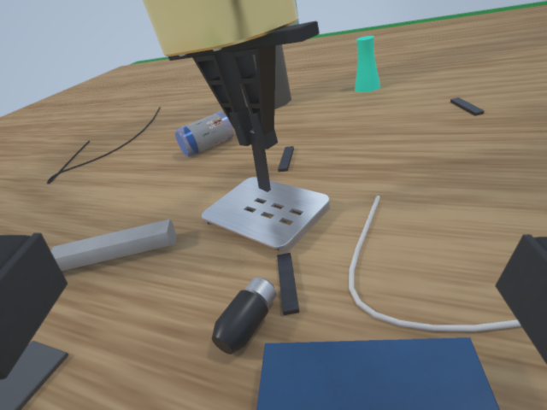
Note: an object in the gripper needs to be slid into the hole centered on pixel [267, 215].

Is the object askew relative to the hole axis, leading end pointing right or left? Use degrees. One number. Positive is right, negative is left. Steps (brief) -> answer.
Leading end at (264, 189)
30 mm back along its center line: (259, 154)
If it were straight, that would be at (255, 153)
The difference has a component of 3.3 px right
At about 1.44 px/mm, that's 3.3 / 1.44 = 2.3 mm
Its tail end leans asin(2.3 / 30) = 4° that way, so its leading end points left
Answer: -4
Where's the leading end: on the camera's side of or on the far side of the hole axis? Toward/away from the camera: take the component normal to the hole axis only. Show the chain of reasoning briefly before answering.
Leading end at (264, 189), hole at (267, 215)
Gap along the axis ≈ 17.8 mm
Pushed straight in, it lands at (269, 208)
Its miss has a component of 5.7 px away from the camera
Scale that way ≈ 0.74 px/mm
Offset = 5.7 / 0.74 = 7.7 mm
Answer: Far side
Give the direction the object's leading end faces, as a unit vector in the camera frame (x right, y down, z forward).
[0.11, 0.78, 0.62]
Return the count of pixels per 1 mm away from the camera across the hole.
0.8
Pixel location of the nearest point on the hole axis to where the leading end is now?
(262, 195)
